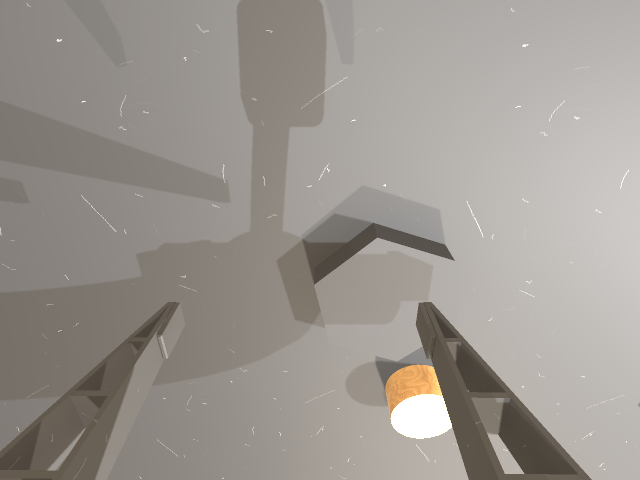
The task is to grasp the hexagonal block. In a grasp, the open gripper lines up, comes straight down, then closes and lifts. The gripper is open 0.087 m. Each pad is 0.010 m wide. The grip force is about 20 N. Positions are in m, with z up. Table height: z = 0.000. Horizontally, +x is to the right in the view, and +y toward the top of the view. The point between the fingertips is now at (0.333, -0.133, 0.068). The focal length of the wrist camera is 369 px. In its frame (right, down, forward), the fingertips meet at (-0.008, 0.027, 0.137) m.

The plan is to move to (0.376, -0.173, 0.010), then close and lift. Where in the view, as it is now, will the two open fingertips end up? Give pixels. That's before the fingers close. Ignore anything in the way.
(308, 304) and (464, 304)

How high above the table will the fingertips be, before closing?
0.010 m

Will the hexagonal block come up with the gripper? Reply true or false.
true
